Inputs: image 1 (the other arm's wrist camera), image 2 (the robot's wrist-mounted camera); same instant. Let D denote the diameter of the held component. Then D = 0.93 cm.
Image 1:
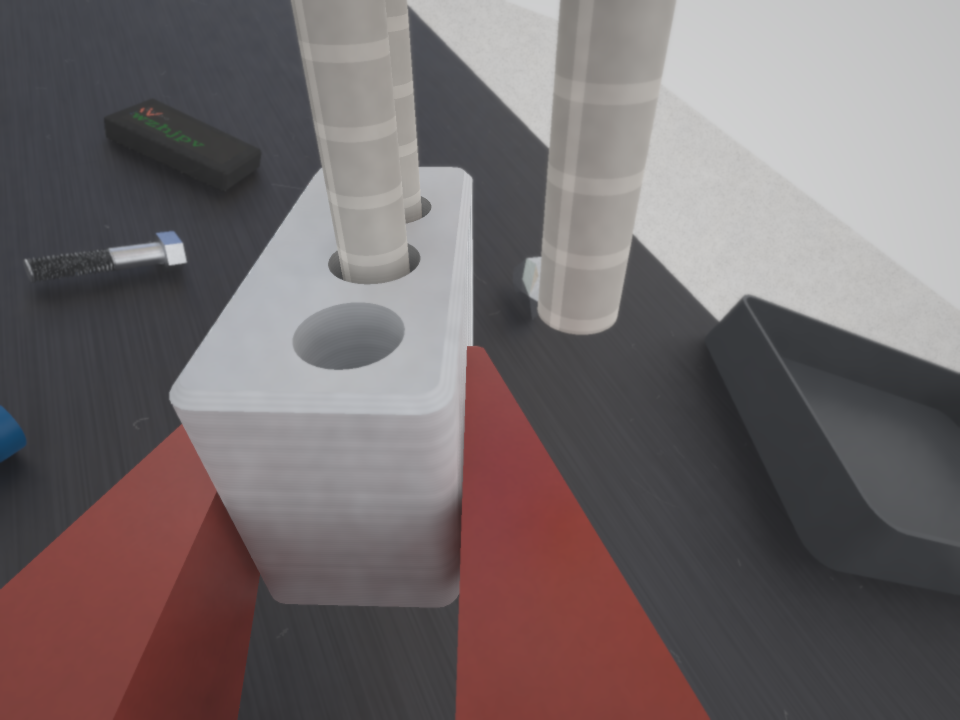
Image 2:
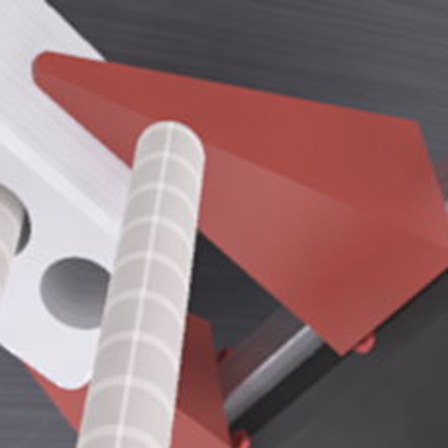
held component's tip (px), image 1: (577,310)
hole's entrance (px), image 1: (349,333)
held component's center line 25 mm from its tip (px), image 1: (607,76)
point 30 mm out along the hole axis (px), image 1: (290,26)
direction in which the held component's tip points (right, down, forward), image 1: [0.01, 0.77, 0.64]
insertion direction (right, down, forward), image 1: [-0.01, 0.76, 0.65]
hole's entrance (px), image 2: (80,294)
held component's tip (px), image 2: (170,156)
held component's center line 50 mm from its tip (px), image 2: (134,382)
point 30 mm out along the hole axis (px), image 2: (56,419)
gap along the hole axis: 0.7 mm
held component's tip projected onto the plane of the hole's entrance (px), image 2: (170,153)
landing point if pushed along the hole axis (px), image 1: (576,315)

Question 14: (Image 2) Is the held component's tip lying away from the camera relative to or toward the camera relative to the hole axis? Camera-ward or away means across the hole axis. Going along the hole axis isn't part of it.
toward

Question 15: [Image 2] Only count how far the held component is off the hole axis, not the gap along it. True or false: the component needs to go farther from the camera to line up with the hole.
True

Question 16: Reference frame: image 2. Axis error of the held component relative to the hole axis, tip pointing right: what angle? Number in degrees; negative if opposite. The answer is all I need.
1.1

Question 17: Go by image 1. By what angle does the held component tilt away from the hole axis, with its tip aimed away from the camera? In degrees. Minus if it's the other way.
-0.9
